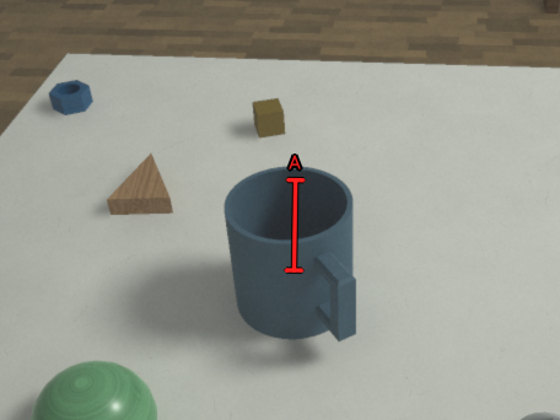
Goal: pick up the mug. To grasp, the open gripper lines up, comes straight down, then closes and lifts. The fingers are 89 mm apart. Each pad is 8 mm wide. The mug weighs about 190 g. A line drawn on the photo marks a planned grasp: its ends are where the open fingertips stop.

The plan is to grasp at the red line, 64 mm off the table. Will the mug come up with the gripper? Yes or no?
Yes
